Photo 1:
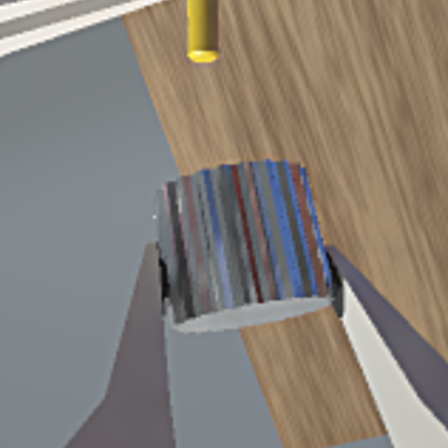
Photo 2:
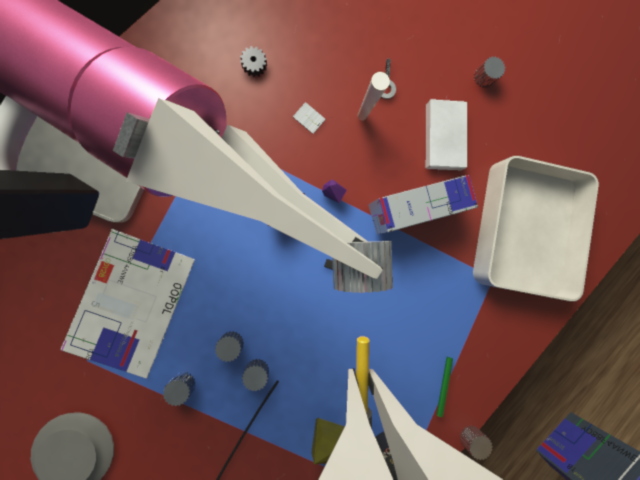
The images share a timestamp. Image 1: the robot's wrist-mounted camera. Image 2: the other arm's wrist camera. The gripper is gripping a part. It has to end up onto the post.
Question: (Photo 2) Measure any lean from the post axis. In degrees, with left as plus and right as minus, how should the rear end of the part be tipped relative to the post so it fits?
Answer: -3°

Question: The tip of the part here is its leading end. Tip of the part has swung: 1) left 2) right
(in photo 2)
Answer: 2

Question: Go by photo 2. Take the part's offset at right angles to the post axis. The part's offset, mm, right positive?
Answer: -0.7 mm

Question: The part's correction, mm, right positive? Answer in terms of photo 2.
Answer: 0.7 mm

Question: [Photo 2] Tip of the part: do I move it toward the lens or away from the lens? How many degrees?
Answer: Away from the lens, 9°

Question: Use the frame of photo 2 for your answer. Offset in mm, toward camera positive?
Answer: -4.2 mm

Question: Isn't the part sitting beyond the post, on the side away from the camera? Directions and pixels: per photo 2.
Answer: Yes

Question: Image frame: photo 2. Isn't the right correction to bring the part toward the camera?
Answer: Yes
